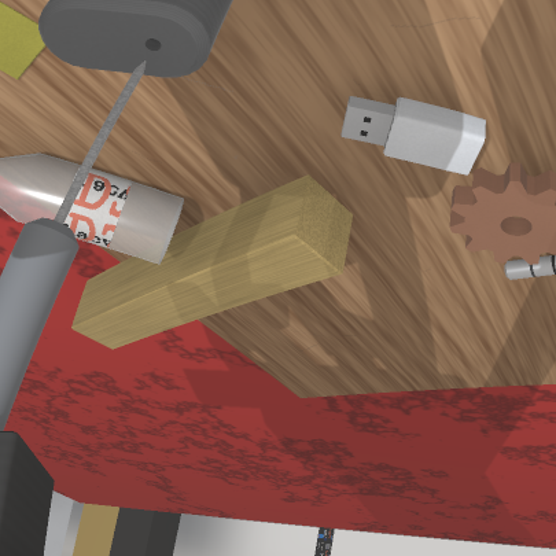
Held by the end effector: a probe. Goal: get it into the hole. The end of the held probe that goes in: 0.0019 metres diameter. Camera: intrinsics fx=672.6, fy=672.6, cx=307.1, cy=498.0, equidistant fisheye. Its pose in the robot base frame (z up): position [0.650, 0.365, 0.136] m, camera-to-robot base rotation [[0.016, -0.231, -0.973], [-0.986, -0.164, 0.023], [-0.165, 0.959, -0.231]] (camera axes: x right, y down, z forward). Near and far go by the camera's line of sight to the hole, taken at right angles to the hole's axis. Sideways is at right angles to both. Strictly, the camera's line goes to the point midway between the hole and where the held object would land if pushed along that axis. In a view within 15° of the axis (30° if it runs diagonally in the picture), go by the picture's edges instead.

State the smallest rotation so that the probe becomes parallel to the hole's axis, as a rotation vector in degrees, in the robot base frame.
[12, 13, 0]
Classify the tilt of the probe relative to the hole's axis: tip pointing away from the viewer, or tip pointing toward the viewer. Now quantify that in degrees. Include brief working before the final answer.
If it were straight, the probe would be seen about 44° from end-on
It's seen about 61° from end-on
Its tail end leans 61 - 44 = 17° away from the viewer, so its tip points toward the viewer
Answer: 17° toward
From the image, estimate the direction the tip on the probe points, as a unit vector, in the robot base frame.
[0.22, -0.20, -0.96]
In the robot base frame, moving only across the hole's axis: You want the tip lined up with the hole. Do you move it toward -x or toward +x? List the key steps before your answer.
Move to the right ≈ -0.1 mm, along [-0.48, -0.88, 0.00]
Move away from the viewer ≈ -2.0 mm, along [-0.88, 0.48, 0.00]
x: -0.1 × -0.48 + -2.0 × -0.88 = 1.8 mm
Answer: +x
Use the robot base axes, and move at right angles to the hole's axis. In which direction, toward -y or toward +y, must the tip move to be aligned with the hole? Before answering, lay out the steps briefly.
Move to the right ≈ -0.1 mm, along [-0.48, -0.88, 0.00]
Move away from the viewer ≈ -2.0 mm, along [-0.88, 0.48, 0.00]
y: -0.1 × -0.88 + -2.0 × 0.48 = -0.9 mm
Answer: -y
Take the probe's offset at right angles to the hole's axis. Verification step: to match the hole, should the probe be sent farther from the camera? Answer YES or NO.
NO
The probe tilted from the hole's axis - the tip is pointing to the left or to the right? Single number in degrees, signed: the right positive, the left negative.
4
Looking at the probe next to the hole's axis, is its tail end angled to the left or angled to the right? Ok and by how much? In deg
4° left
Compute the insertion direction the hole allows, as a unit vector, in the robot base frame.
[0.00, 0.00, -1.00]
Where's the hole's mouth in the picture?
(153, 44)
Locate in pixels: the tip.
(145, 60)
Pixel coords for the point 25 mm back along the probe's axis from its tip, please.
(85, 167)
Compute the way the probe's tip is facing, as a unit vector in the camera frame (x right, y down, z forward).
[0.36, -0.93, 0.01]
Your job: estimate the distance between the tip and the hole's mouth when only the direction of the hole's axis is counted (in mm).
2.7
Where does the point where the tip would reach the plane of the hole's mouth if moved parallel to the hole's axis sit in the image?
(150, 51)
